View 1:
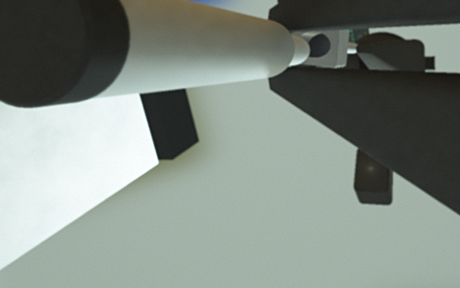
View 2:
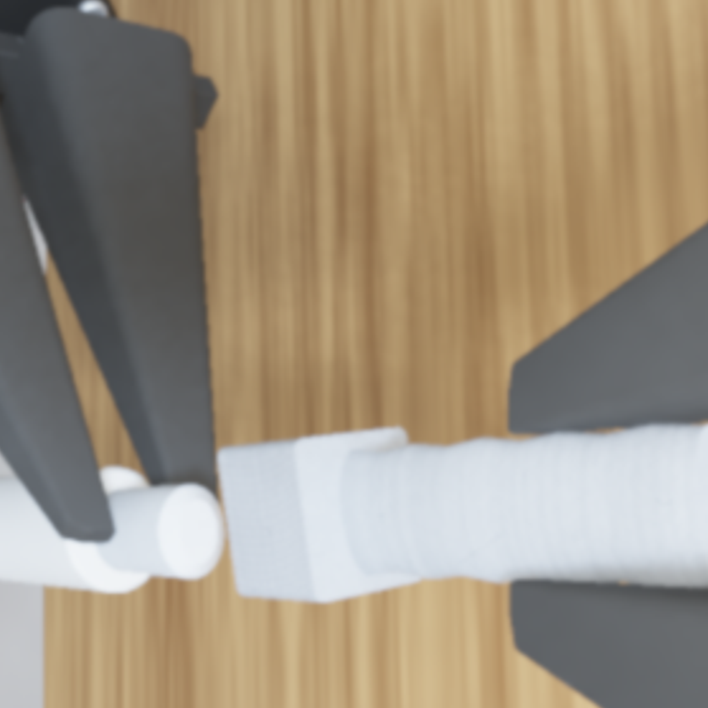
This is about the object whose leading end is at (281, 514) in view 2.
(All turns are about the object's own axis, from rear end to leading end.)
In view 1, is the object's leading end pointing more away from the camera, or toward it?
Toward
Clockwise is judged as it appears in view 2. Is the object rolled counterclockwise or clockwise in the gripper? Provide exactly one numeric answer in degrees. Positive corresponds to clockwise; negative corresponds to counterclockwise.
-8
